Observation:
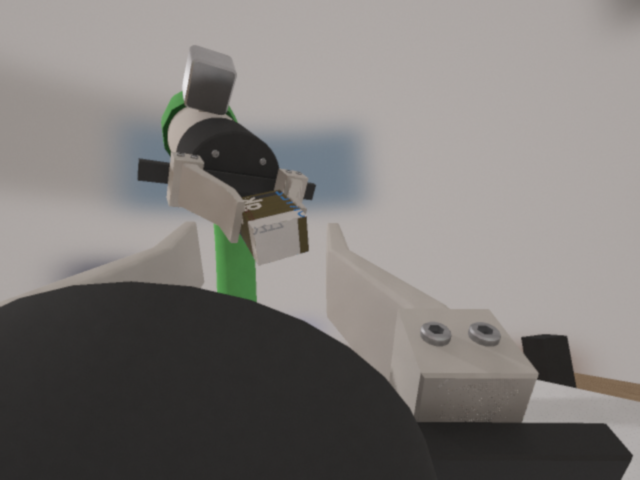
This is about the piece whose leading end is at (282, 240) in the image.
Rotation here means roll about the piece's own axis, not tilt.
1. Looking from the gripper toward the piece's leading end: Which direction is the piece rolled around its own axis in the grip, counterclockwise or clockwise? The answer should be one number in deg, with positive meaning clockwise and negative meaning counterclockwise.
19.1
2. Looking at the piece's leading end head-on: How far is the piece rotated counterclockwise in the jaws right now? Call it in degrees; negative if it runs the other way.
19.1
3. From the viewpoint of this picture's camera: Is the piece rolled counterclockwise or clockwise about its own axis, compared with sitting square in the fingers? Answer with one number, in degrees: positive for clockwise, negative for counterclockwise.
-19.1
